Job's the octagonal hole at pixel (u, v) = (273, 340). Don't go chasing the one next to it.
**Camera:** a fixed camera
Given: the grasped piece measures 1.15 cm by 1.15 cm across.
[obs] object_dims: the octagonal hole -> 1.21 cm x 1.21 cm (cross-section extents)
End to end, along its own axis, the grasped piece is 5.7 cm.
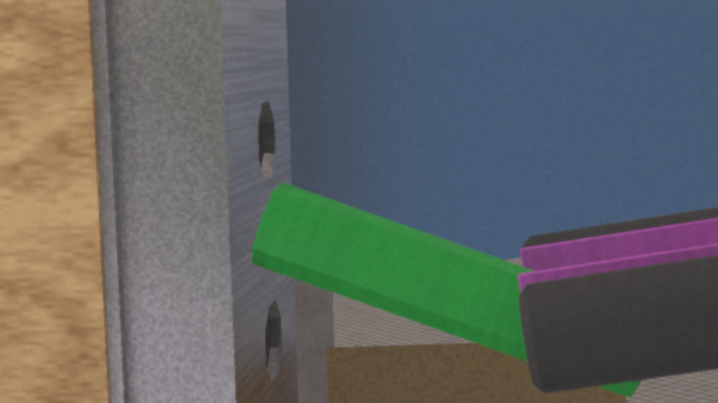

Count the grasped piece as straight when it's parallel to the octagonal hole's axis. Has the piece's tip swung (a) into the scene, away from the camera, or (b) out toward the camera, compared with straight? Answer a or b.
b
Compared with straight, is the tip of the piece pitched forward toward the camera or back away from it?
The tip is pitched forward toward the camera.
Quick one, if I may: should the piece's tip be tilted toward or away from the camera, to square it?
Away
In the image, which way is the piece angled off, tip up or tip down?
Tip up
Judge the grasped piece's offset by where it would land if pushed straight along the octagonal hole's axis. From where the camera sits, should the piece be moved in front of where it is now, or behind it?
behind
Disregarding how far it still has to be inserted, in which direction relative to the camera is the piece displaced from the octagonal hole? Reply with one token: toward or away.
toward
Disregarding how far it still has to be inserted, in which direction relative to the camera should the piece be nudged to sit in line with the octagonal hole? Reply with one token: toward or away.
away
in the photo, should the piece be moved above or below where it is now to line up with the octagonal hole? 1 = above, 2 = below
2
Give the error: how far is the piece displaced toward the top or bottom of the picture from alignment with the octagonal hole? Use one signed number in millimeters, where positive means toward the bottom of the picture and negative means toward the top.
-17.8 mm
